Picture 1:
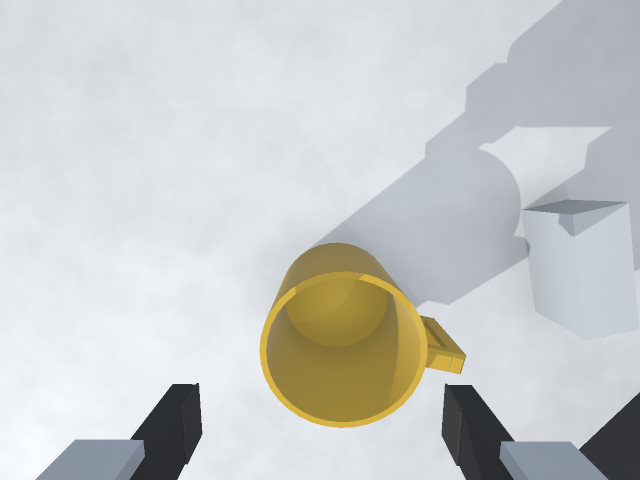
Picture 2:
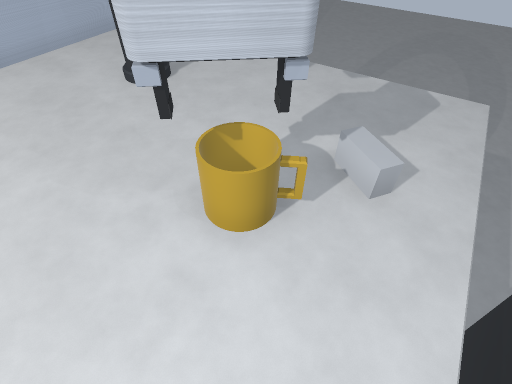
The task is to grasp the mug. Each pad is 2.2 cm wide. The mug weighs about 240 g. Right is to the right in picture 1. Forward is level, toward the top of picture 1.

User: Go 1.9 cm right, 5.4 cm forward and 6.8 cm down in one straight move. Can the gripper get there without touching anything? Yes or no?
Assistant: Yes
